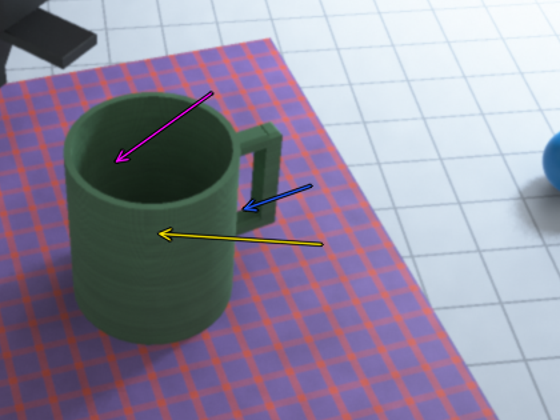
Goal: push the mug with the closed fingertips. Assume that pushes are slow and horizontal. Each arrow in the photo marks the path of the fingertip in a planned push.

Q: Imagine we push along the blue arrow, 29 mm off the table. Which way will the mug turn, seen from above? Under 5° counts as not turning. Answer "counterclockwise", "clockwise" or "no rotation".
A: no rotation
